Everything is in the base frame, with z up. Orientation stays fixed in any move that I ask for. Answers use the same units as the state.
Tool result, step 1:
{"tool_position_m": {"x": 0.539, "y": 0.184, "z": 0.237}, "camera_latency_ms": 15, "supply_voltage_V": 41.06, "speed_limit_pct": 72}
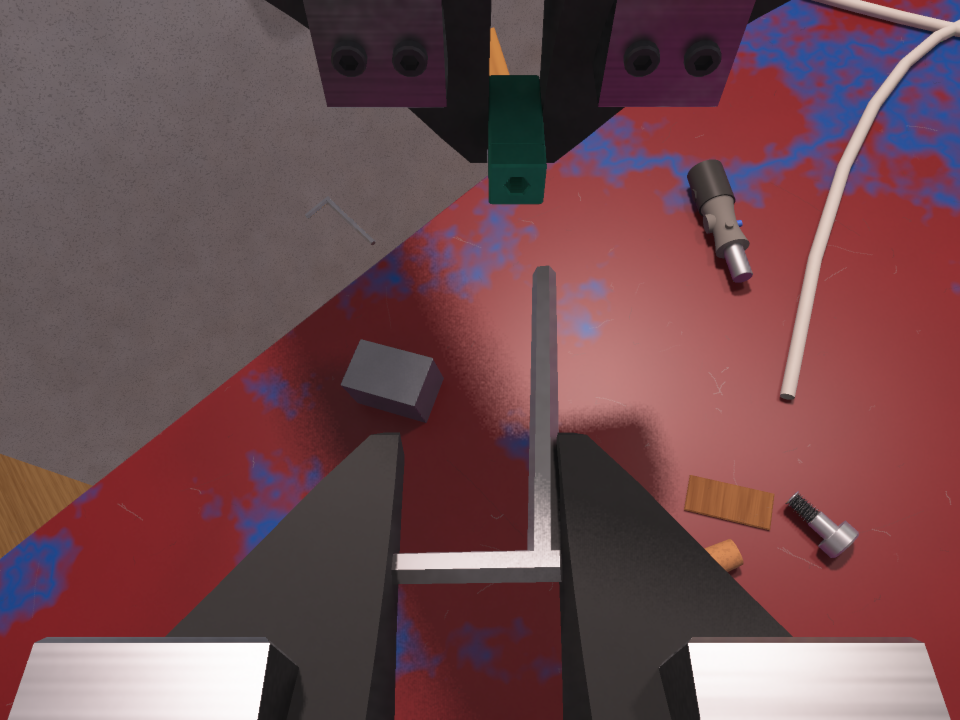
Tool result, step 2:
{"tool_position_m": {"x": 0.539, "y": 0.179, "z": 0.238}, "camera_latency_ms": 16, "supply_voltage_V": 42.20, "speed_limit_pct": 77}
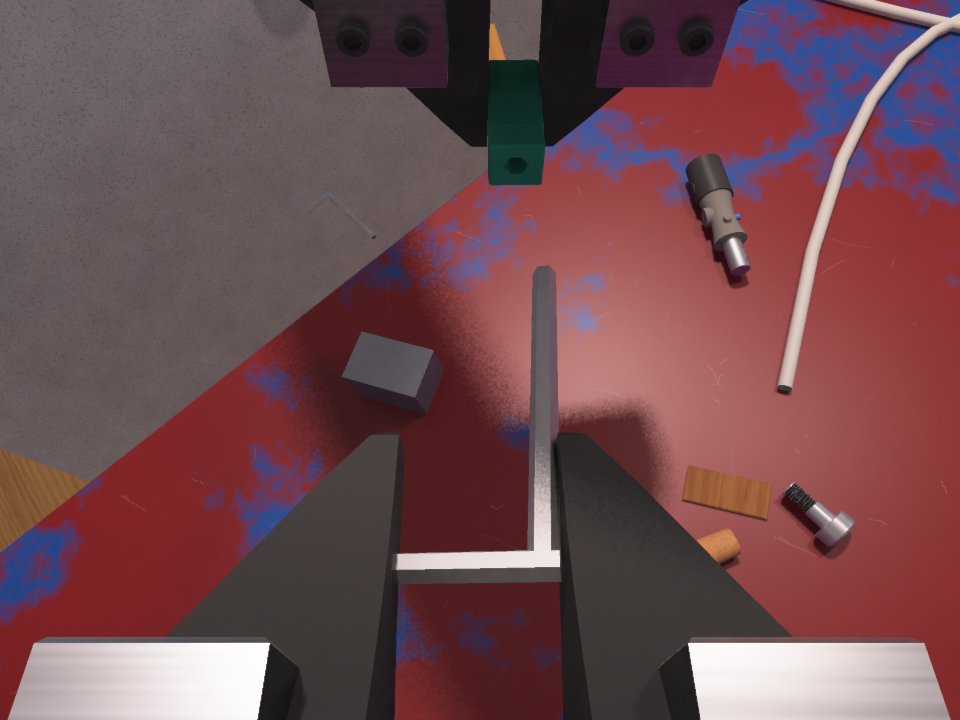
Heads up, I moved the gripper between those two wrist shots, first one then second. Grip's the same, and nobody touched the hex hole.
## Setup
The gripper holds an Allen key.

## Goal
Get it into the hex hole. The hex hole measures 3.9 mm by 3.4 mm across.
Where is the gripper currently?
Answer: {"x": 0.539, "y": 0.179, "z": 0.238}

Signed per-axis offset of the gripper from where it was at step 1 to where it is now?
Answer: {"x": 0.000, "y": -0.005, "z": 0.001}
